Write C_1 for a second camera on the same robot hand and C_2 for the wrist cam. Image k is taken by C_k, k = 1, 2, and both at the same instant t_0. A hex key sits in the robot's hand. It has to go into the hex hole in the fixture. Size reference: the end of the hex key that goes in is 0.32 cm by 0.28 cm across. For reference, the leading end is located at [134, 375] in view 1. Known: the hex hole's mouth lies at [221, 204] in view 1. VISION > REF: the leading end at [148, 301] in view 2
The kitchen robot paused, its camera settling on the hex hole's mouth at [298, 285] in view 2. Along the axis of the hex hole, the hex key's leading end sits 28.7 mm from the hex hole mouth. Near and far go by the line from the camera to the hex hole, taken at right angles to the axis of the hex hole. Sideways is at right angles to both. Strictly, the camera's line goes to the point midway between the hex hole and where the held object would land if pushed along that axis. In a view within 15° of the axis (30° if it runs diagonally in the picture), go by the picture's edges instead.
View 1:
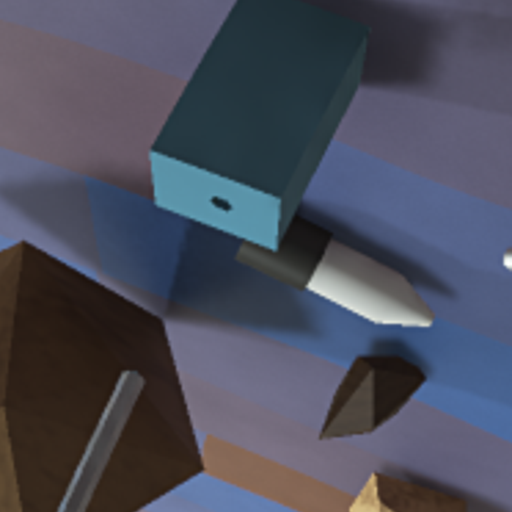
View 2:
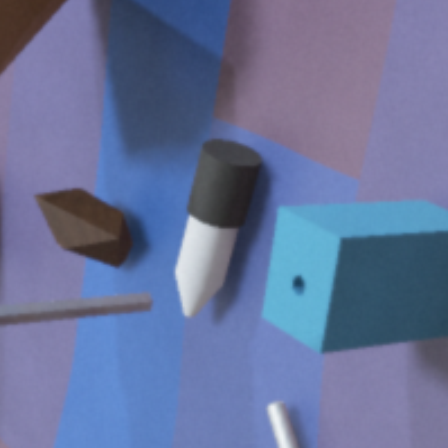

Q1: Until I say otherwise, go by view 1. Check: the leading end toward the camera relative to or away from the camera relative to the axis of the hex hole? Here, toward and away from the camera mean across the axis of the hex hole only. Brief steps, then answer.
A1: View 1: leading end at [134, 375], hex hole at [221, 204]
View 2: leading end at [148, 301], hex hole at [298, 285]
Let g be the gap along the axis, d the offset away from view 1's camera, and s the offset to the right in view 1
s ≈ -0.1 mm
In view 1 it looks 25.6 mm out along the axis: 0.91 g + 0.42 d = 25.6
In view 2 it looks 0.3 mm across the axis (down is positive): -0.59 d + 0.81 s = 0.3
Solving: g = 28.4 mm, d = -0.6 mm
Answer: toward
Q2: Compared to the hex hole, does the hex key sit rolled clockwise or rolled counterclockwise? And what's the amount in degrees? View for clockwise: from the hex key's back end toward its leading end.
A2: Unclear from this view: probably between 25° clockwise and 10° counterclockwise. A closer look or another angle would help.
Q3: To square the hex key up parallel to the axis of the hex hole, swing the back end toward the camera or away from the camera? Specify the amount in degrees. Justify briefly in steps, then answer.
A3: Leading end at [134, 375]
10 mm back along its center line: [103, 441]
If it were straight, that would be at [103, 441]
The difference has a component of 0.0 px away from the camera
At about 1.7 px/mm, that's 0.0 / 1.7 = 0.0 mm
Its back end leans asin(0.0 / 10) = 0° that way
Answer: 0°
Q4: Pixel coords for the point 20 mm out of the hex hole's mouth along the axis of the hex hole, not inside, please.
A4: [161, 322]
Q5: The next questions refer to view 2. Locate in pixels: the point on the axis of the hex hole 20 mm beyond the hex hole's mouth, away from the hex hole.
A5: [194, 295]
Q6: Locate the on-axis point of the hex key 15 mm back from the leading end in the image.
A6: [56, 310]
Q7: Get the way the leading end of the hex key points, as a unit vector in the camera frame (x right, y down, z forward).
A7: [0.82, -0.09, 0.56]
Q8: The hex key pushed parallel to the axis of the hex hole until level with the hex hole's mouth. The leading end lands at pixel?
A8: [301, 287]
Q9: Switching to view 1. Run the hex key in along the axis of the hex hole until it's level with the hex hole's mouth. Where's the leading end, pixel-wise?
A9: [221, 201]
